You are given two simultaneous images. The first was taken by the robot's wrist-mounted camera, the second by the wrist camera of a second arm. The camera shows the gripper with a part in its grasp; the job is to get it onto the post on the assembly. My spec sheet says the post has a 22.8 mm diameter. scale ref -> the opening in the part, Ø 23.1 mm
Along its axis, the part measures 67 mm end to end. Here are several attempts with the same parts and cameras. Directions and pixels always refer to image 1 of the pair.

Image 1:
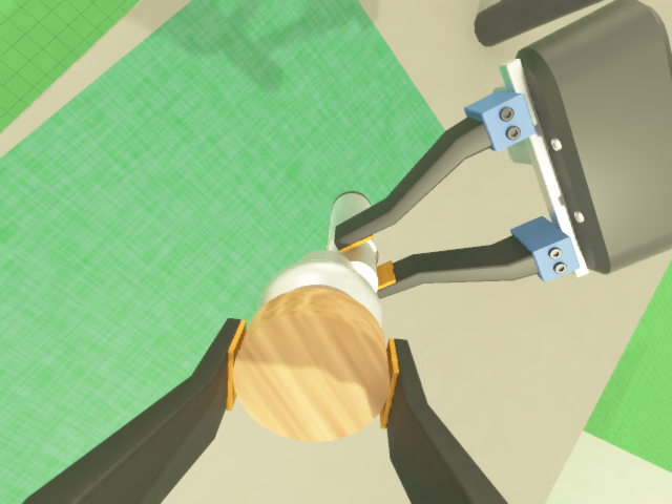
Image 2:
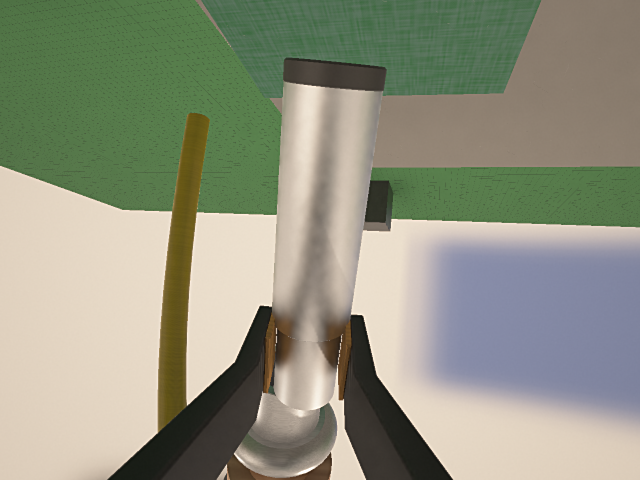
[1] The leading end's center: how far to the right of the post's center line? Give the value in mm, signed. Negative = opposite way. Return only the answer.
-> -13
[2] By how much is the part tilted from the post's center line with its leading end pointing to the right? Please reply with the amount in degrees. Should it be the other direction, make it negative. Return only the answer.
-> 0
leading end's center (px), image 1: (324, 281)

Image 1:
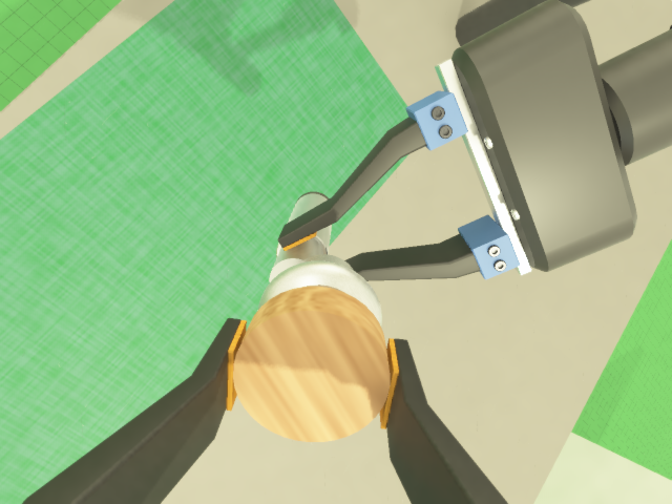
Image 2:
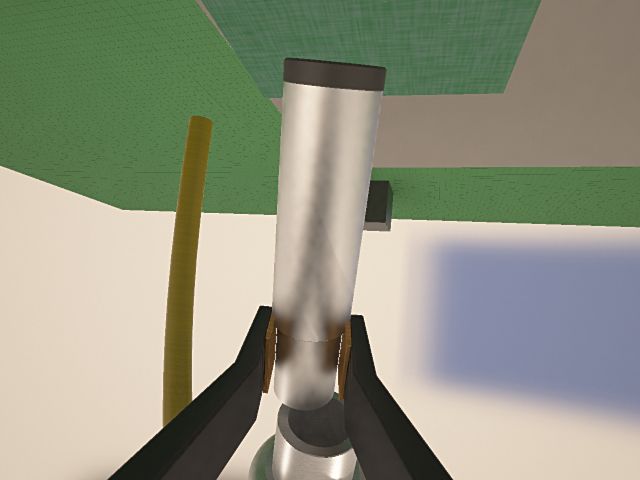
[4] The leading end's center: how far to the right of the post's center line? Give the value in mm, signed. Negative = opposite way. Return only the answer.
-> 14
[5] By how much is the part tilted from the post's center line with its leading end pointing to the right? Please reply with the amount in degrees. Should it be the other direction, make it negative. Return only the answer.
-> 1
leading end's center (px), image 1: (324, 285)

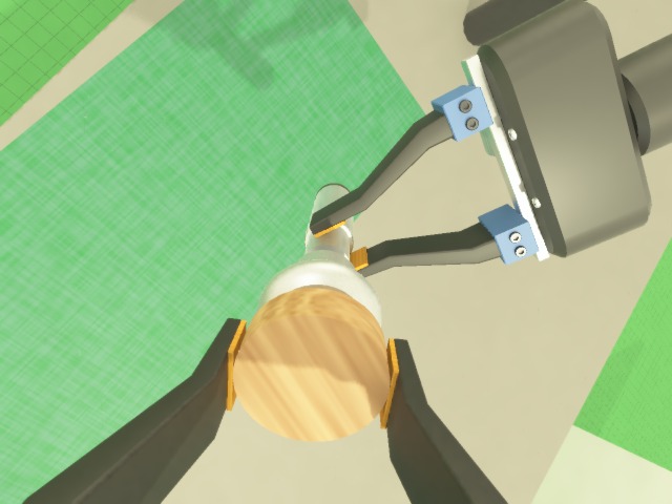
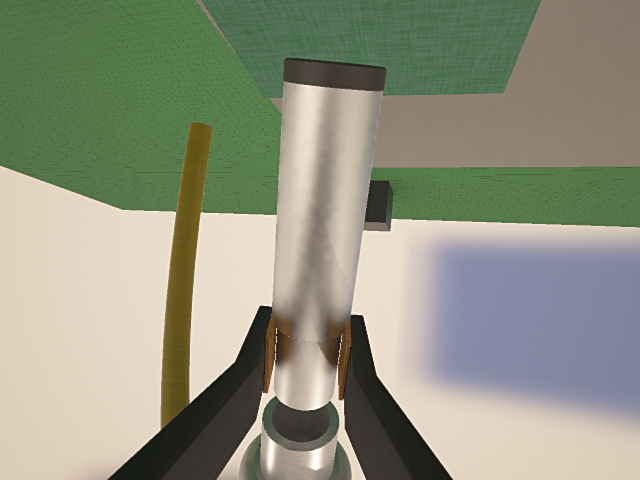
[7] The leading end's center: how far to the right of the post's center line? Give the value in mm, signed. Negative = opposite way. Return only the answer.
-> 0
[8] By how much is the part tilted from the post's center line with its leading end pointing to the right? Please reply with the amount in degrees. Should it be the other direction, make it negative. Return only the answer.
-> 0
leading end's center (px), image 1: (324, 281)

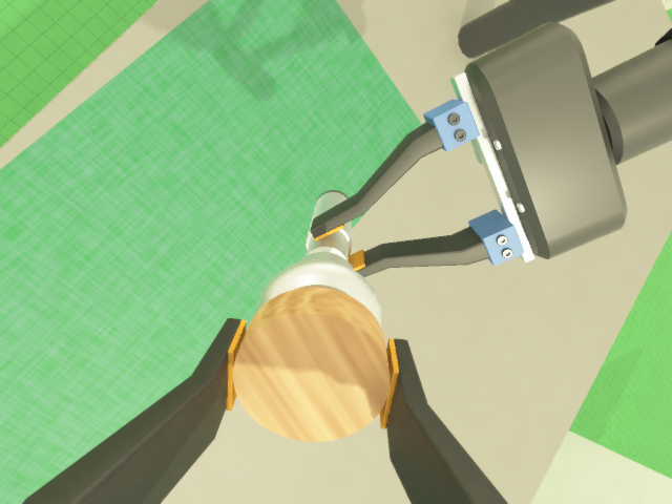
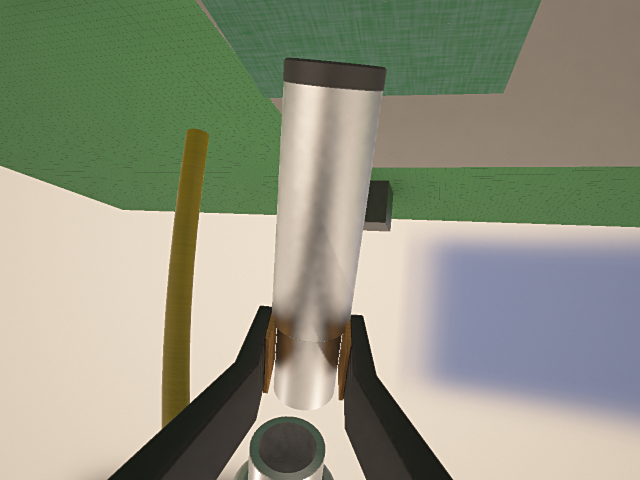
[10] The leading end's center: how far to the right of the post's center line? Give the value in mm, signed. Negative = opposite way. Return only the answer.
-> 0
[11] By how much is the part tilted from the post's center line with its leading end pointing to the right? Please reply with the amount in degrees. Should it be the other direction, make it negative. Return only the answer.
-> 0
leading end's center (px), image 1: (323, 282)

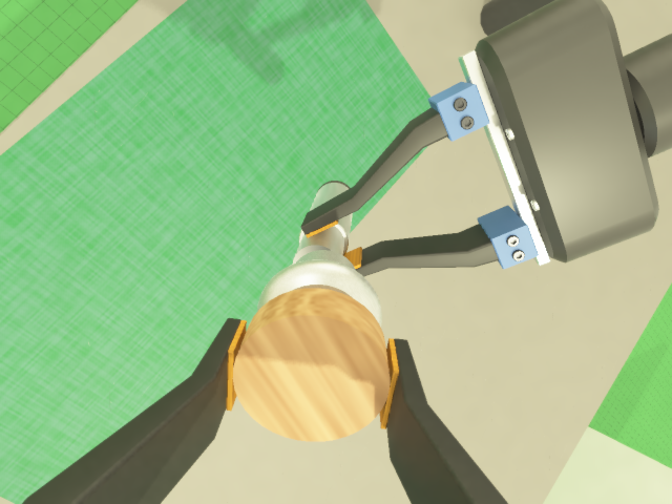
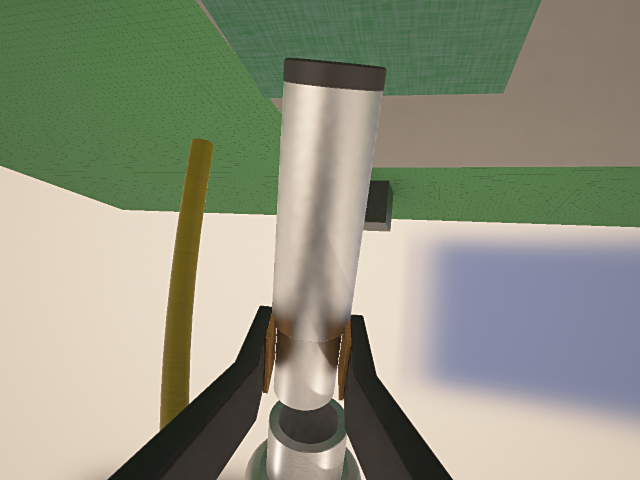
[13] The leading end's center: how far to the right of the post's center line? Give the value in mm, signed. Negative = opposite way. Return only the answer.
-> 5
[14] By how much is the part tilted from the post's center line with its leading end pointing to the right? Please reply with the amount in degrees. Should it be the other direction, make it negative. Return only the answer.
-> -2
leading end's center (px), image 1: (324, 281)
